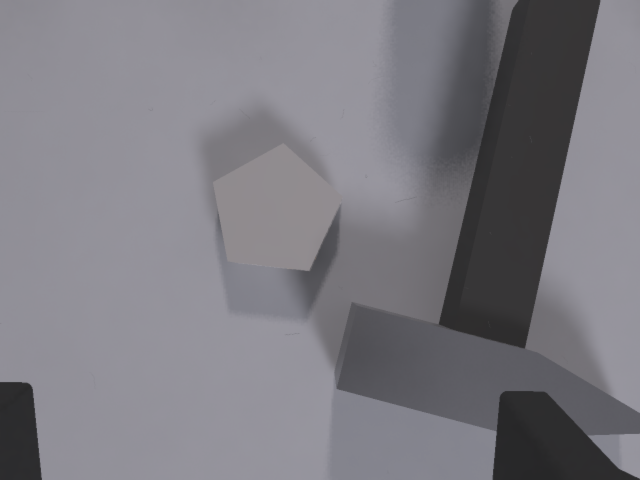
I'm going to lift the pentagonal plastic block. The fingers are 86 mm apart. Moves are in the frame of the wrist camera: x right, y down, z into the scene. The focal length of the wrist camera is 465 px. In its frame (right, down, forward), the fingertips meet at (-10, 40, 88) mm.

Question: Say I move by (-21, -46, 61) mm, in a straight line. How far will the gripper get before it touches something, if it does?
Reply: All the way

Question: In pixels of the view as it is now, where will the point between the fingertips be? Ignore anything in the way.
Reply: (223, 220)

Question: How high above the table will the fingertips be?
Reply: 53 mm
